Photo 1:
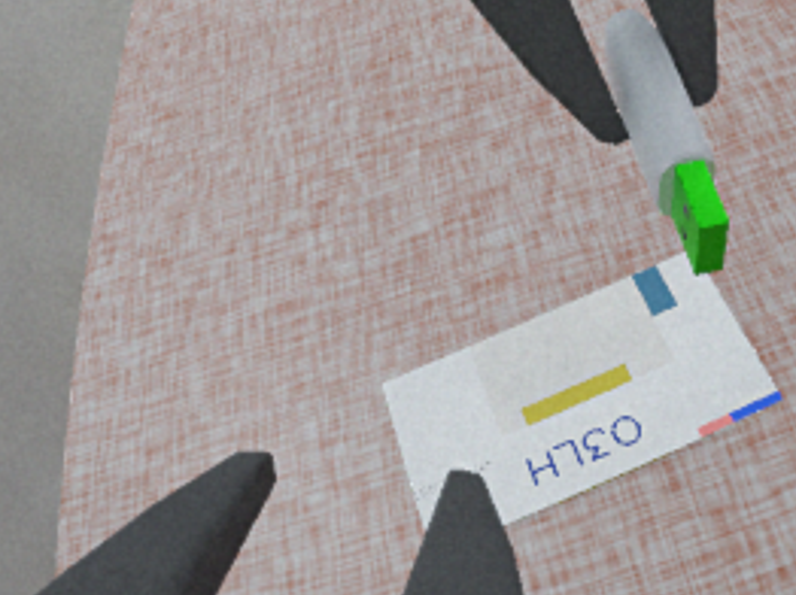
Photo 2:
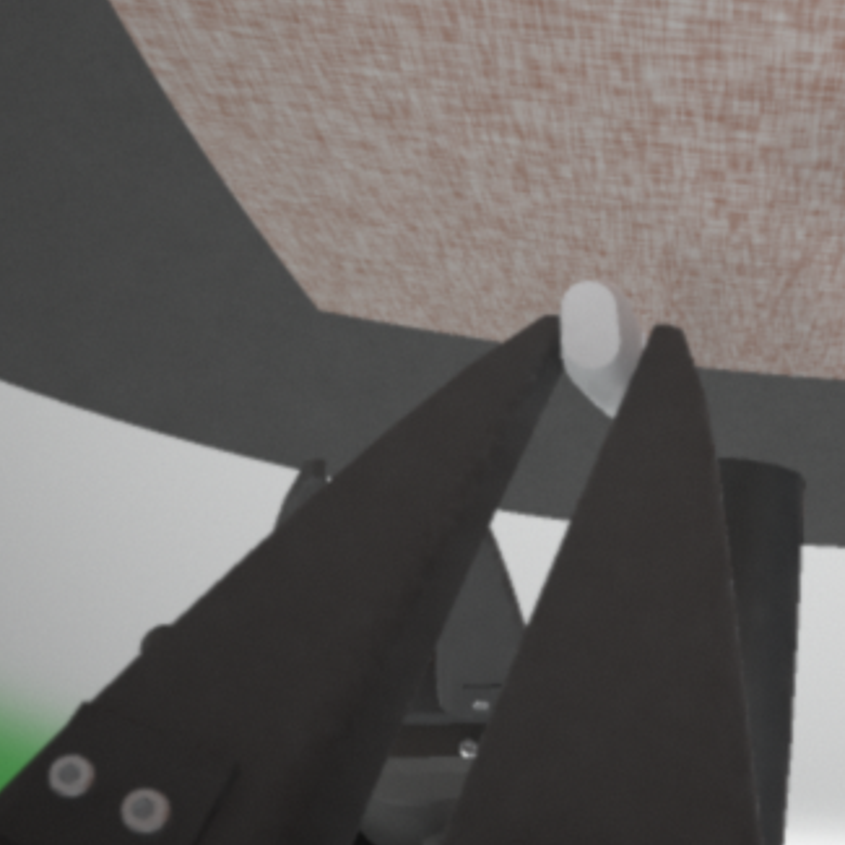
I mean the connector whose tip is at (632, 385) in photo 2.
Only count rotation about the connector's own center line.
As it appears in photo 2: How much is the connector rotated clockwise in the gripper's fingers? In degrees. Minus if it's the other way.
-13
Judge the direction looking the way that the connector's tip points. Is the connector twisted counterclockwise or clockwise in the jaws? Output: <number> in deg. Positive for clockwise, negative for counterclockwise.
-13
